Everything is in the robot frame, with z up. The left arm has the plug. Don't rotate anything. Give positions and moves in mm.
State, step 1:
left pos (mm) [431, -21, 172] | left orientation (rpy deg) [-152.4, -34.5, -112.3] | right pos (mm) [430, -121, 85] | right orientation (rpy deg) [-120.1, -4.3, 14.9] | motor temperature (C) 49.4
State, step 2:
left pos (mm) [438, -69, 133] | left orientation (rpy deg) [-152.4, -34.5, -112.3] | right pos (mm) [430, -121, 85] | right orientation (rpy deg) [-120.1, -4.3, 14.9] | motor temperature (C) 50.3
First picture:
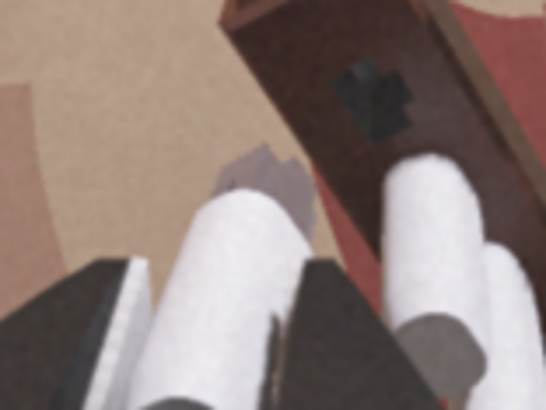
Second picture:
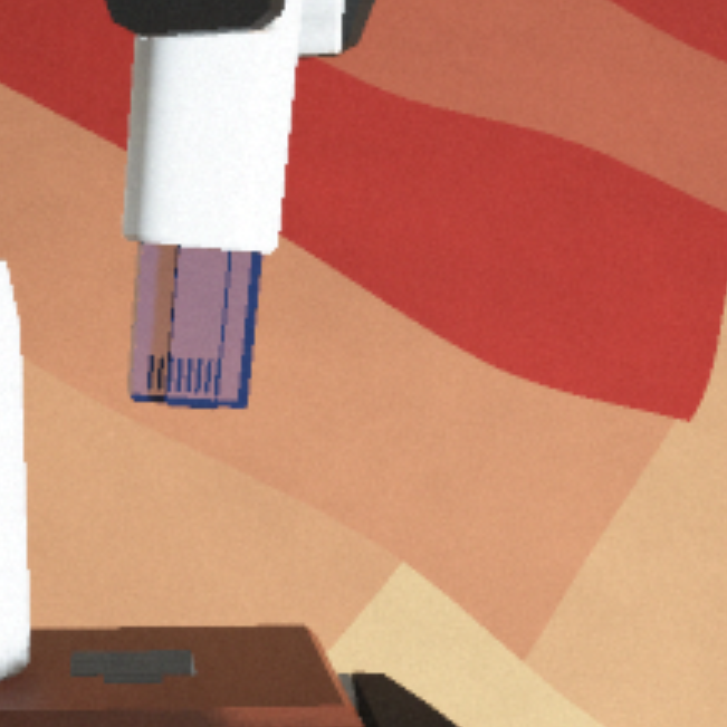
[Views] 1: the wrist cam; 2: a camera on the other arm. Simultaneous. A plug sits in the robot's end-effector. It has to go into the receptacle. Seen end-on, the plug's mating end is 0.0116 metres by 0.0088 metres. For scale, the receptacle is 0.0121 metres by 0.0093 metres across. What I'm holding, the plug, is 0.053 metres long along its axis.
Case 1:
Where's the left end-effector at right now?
[438, -69, 133]
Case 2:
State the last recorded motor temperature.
50.3 C
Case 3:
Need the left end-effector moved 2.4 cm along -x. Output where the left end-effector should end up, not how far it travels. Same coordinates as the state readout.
[414, -69, 133]
